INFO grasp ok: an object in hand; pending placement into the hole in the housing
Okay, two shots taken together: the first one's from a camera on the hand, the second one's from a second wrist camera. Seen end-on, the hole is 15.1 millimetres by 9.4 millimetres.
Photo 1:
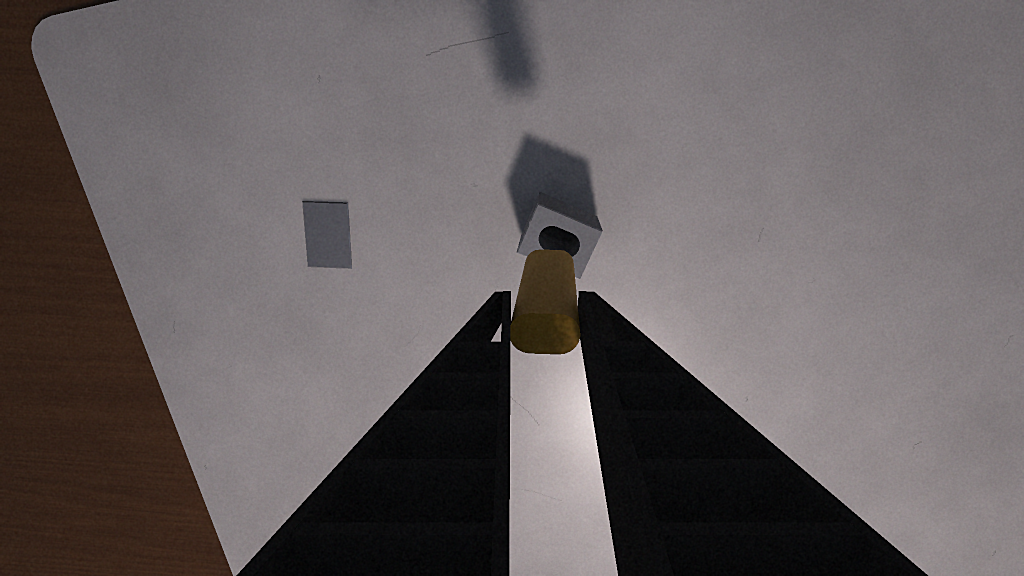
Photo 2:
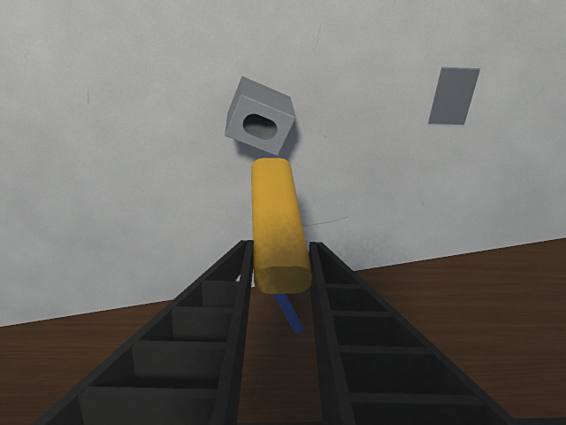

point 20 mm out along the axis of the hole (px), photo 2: (261,145)
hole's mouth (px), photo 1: (559,242)
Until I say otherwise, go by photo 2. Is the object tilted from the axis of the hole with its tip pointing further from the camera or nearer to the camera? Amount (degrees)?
nearer, 0.9°
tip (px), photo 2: (271,169)
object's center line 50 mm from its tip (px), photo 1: (545,319)
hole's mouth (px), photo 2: (260,127)
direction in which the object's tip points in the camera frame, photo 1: [0.07, -0.29, 0.96]
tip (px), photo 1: (549,264)
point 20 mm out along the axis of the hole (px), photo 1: (559,255)
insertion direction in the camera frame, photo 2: [-0.06, -0.53, 0.84]
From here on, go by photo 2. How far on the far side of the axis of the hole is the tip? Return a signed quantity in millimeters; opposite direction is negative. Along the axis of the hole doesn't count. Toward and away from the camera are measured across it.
2
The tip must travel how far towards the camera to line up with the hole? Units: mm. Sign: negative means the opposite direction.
2
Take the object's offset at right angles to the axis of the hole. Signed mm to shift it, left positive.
3 mm
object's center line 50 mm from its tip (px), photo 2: (280,257)
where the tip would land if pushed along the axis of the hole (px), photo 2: (267,130)
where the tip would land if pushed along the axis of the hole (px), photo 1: (550,237)
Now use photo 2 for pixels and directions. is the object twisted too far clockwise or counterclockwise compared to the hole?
counterclockwise
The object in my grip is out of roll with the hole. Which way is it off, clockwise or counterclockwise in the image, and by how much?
Counterclockwise, by 22.3°.
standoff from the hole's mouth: 37 mm
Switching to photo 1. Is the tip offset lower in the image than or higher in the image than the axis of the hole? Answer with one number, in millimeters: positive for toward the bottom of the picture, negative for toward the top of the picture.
-2
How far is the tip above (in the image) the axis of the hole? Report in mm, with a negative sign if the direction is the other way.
2
